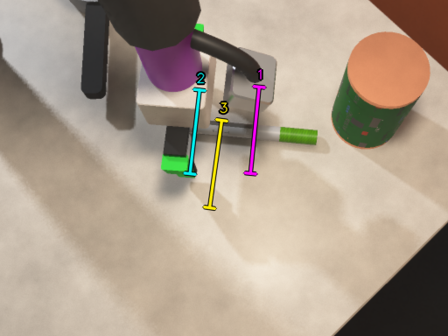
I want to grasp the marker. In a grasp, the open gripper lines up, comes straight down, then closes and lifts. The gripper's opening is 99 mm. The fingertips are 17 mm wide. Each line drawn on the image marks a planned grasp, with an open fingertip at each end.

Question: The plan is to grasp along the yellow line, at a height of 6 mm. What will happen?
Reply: It's held firmly, and lifts cleanly.
